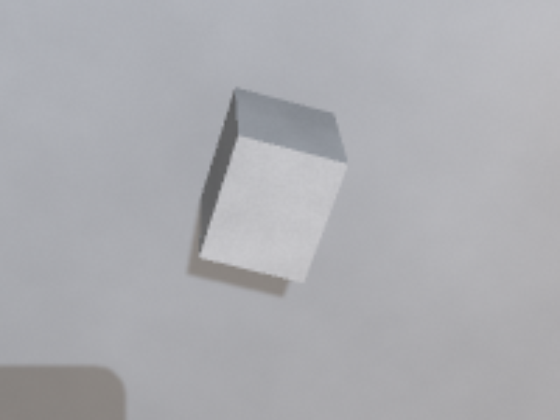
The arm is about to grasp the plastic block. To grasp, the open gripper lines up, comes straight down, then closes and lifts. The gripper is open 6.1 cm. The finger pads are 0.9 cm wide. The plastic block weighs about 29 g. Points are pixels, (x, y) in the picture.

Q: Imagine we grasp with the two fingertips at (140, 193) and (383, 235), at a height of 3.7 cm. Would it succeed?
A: No.
